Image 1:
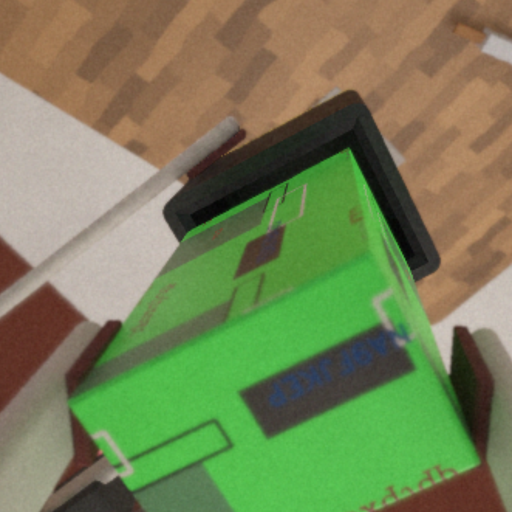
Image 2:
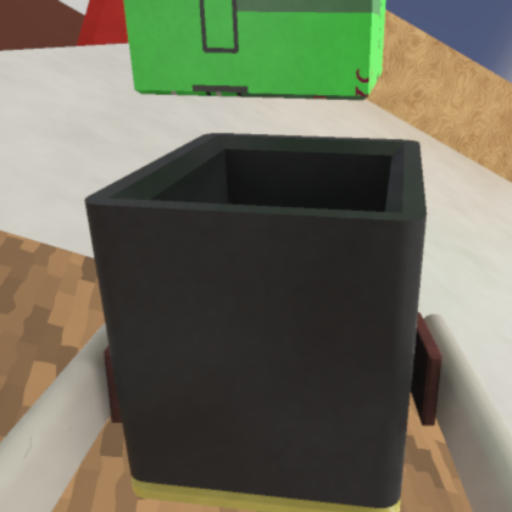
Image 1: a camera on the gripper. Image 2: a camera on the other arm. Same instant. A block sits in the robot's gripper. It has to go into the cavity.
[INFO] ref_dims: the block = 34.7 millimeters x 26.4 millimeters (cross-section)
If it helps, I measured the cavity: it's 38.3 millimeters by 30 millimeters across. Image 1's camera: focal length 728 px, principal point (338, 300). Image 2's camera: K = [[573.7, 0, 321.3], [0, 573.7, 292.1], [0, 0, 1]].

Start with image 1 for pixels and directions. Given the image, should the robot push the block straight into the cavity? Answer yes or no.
Yes. It's lined up and straight, so push it straight in.
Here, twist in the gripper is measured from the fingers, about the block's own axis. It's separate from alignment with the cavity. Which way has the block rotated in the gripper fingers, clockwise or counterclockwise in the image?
Counterclockwise
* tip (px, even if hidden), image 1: (300, 249)
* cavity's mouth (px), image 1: (303, 237)
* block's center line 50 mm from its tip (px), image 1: (287, 353)
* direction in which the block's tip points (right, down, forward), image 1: [-0.02, -0.34, 0.94]
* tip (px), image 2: (280, 83)
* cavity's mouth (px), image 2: (286, 164)
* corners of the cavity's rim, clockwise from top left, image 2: (131, 194), (224, 137), (392, 143), (384, 207)
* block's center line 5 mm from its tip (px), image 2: (279, 43)
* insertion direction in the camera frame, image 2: [-0.01, 0.91, 0.42]
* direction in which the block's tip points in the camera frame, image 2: [-0.01, 0.91, 0.42]
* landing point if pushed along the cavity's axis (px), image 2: (281, 164)
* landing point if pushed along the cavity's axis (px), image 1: (302, 235)
